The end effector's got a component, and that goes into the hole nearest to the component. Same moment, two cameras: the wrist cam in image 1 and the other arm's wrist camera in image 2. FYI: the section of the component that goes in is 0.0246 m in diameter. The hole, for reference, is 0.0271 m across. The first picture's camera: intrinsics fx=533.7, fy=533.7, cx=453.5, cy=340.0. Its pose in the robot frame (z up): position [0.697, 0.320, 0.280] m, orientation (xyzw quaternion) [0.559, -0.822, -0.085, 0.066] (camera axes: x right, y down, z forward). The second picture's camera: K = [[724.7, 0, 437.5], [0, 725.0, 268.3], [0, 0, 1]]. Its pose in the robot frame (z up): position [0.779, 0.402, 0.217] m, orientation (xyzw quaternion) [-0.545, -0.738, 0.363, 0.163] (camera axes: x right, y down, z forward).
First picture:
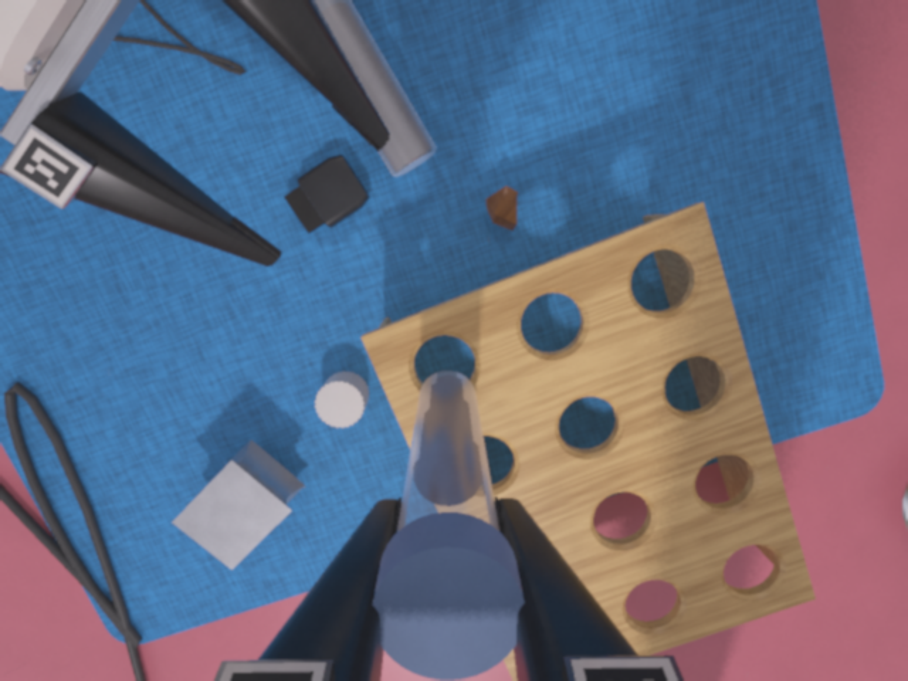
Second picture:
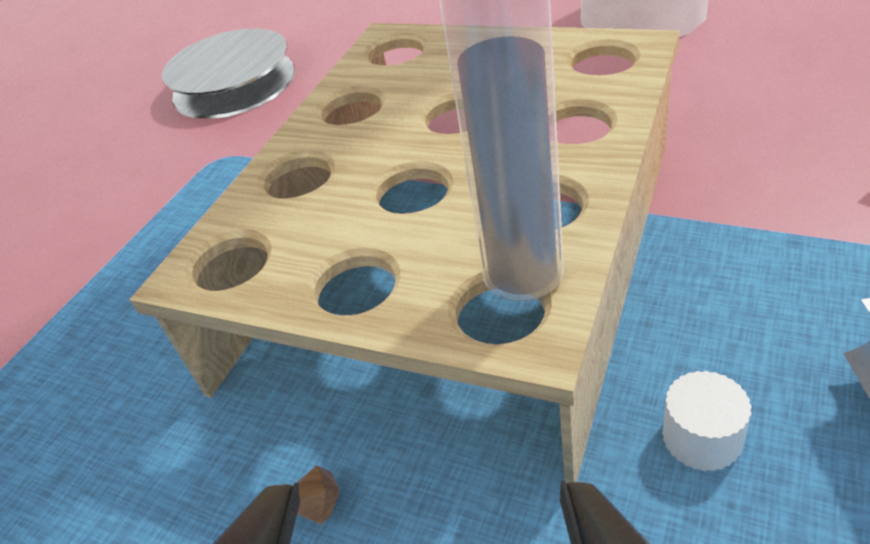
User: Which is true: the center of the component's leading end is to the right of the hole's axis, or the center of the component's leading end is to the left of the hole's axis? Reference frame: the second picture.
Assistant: Right
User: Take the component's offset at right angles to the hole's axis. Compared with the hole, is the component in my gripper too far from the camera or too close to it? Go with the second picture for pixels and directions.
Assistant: It's too far from the camera.
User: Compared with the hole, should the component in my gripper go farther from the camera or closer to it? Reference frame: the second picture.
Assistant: It should go closer to the camera.
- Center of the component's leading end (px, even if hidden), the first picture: (447, 397)
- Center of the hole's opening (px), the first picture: (444, 366)
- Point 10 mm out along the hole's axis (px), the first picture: (444, 373)
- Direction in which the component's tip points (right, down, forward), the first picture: [-0.01, -0.21, 0.98]
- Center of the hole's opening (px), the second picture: (499, 305)
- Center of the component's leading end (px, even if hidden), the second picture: (523, 273)
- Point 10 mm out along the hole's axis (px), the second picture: (495, 281)
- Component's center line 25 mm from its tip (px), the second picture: (516, 211)
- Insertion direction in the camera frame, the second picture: [0.15, 0.71, 0.68]
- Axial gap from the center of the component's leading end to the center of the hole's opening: 1 mm
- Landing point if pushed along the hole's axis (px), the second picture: (523, 276)
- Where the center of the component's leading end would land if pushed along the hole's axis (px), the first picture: (447, 396)
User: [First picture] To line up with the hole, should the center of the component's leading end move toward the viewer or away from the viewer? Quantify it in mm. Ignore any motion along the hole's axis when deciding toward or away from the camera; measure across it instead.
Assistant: Toward, 13 mm
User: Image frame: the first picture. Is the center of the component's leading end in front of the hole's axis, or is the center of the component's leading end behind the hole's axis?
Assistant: Behind
